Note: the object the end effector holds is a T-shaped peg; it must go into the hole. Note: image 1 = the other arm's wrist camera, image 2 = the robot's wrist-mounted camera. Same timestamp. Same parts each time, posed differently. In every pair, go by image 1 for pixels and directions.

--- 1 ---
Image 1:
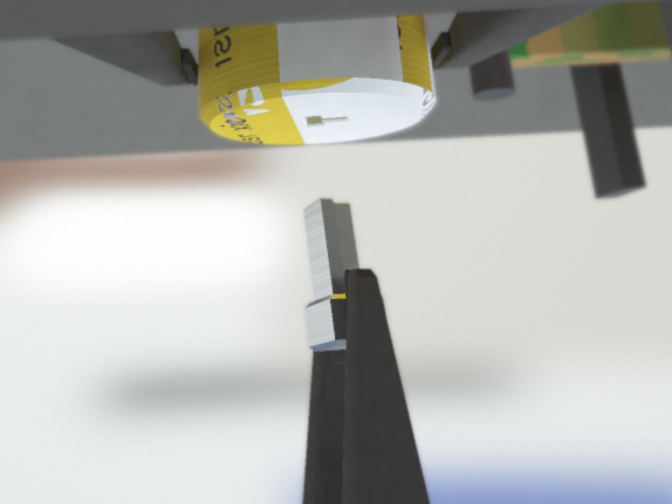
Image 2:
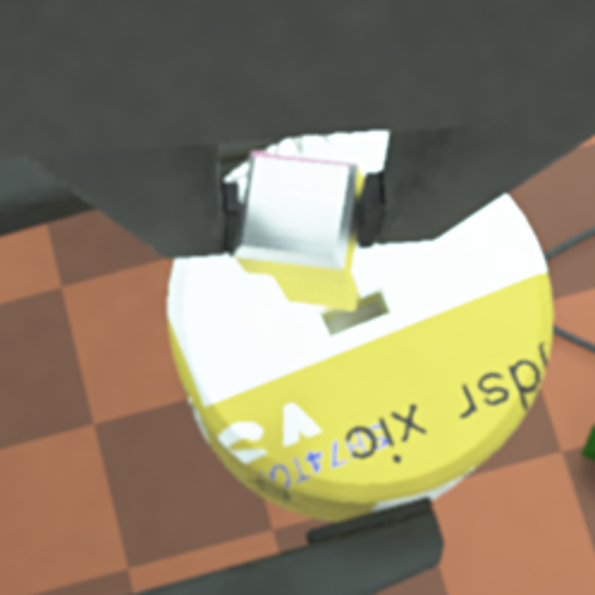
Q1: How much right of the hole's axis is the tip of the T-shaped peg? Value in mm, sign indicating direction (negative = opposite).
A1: -0.5
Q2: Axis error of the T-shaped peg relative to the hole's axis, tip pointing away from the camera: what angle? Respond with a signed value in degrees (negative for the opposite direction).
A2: 7.8
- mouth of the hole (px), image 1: [325, 120]
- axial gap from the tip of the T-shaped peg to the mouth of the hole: 19.7 mm

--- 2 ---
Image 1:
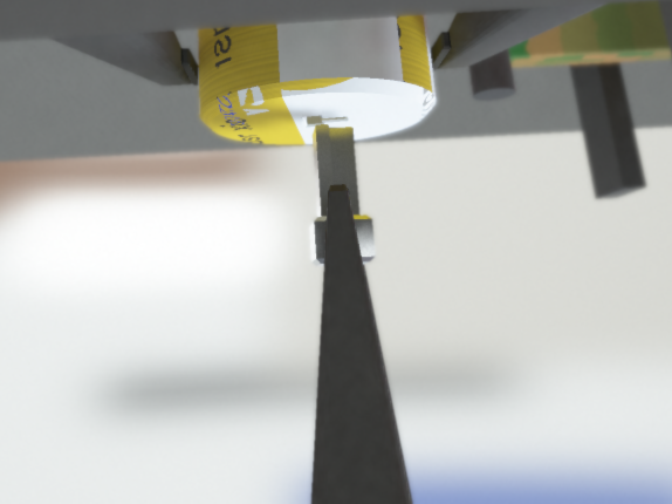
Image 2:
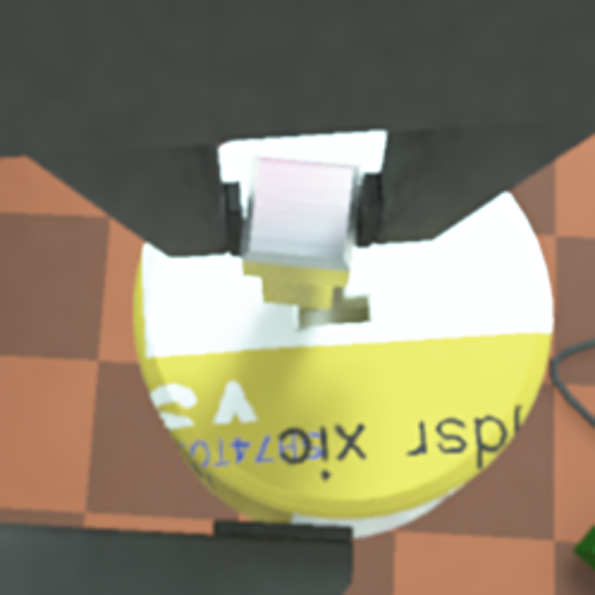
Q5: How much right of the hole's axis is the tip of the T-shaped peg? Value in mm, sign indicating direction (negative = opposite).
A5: 1.6
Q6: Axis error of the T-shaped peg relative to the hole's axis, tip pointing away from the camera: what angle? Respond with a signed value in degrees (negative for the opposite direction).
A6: 0.7
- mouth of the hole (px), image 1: [325, 120]
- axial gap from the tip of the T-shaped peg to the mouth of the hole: 3.0 mm

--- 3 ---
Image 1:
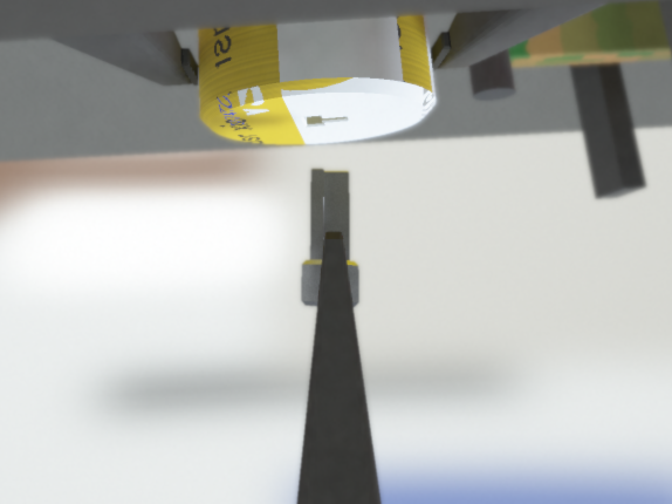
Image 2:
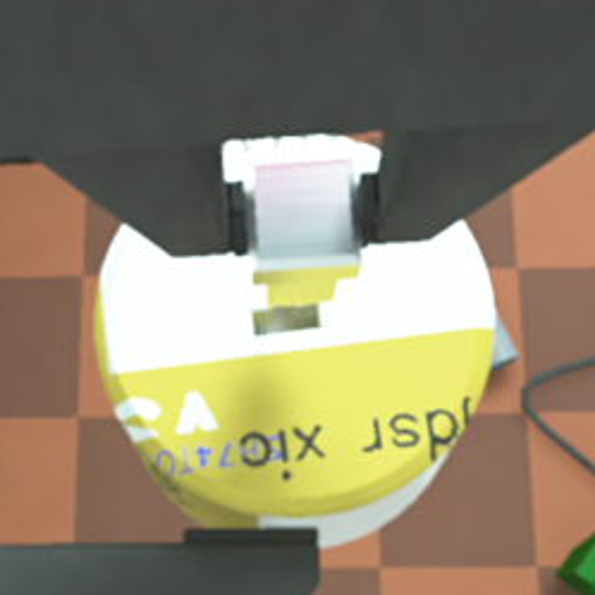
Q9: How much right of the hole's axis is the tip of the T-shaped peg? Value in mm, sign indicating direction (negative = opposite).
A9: 0.2
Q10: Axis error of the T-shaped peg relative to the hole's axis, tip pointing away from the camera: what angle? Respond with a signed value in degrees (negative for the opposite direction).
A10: -0.2
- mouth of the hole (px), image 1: [325, 120]
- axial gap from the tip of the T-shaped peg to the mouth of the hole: 11.6 mm
